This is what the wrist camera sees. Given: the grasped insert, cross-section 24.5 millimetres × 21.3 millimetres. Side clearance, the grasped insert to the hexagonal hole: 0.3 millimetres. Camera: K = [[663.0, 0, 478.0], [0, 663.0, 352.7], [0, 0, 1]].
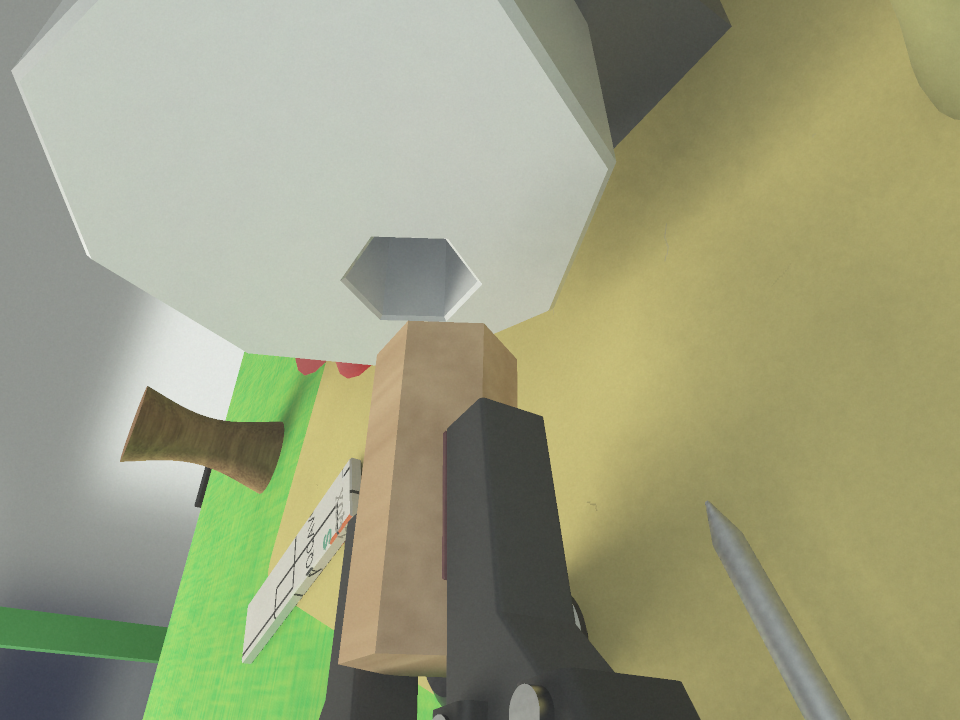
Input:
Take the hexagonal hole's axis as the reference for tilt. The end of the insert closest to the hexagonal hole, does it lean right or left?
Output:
It leans right.

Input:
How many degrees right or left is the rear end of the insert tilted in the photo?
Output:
2° left.

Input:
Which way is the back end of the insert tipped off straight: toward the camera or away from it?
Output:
The back end is tipped away from the camera.

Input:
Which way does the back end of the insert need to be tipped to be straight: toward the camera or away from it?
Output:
The back end needs to be tipped toward the camera.

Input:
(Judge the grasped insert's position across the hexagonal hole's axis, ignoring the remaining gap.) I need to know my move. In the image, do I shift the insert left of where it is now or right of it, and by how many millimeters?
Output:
Left of it, 7.1 mm

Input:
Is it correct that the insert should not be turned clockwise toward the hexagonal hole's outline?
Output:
No

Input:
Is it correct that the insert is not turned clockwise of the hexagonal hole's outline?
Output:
Yes
